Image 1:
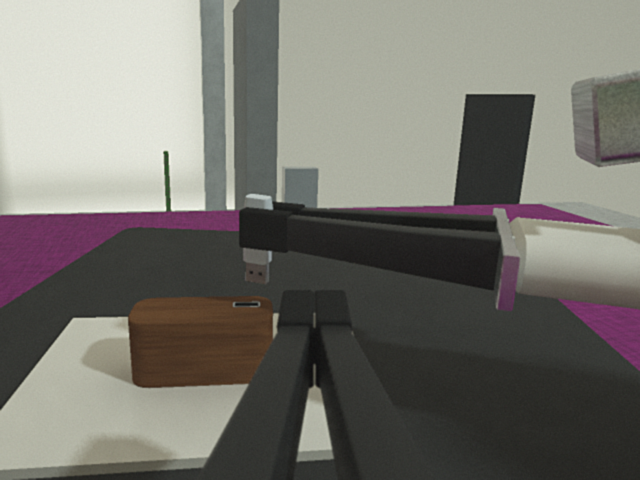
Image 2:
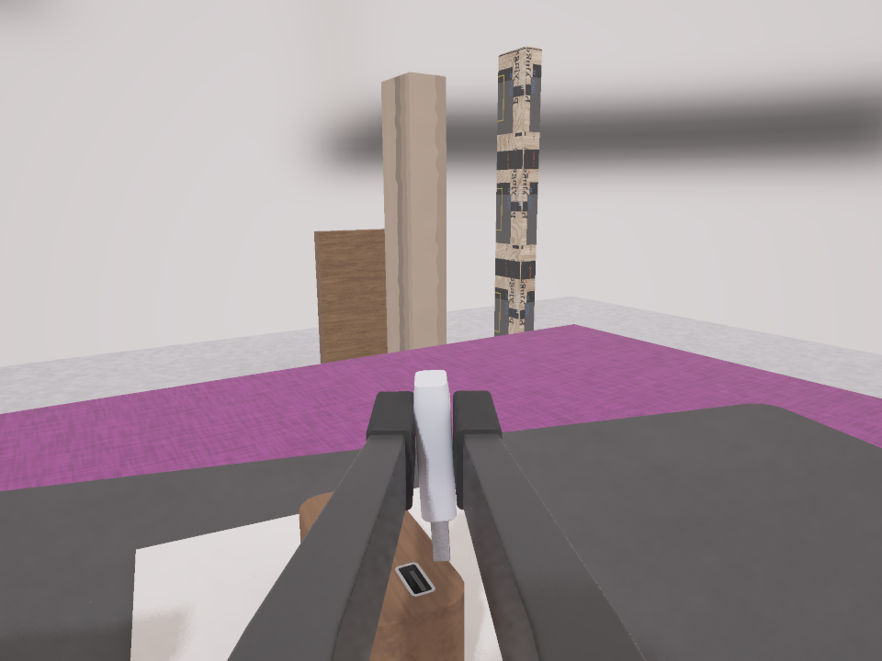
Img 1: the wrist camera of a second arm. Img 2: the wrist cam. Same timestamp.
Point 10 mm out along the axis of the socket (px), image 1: (246, 287)
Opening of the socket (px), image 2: (414, 578)
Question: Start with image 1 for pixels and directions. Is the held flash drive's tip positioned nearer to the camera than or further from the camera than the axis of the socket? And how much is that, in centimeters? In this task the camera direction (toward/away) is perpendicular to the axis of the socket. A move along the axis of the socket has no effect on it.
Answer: 0.6 cm further
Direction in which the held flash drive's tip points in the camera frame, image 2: [0.06, 0.97, 0.25]
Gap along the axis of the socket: 1.1 cm
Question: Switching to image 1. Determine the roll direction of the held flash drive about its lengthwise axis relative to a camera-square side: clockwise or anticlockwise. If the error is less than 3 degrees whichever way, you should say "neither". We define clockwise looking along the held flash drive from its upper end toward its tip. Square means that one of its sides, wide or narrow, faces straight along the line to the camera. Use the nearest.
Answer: Clockwise
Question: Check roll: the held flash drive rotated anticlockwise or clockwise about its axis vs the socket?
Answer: Clockwise
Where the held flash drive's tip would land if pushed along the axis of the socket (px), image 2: (441, 585)
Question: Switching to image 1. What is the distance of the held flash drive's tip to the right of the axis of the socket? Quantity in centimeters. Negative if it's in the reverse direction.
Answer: 0.6
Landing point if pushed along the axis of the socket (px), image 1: (257, 300)
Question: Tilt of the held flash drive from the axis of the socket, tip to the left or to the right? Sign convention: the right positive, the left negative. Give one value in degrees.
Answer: -0.6
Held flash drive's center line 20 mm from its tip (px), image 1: (257, 247)
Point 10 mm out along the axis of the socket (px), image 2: (414, 546)
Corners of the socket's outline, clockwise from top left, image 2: (397, 568), (414, 563), (432, 589), (414, 594)
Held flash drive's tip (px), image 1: (257, 281)
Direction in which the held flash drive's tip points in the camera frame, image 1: [-0.06, 0.94, 0.33]
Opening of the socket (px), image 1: (246, 304)
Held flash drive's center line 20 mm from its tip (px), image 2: (437, 480)
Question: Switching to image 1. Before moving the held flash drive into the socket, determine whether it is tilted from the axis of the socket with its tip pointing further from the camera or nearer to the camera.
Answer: Further
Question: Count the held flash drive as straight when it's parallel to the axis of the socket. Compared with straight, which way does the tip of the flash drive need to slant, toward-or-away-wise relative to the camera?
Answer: Toward the camera
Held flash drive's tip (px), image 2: (441, 547)
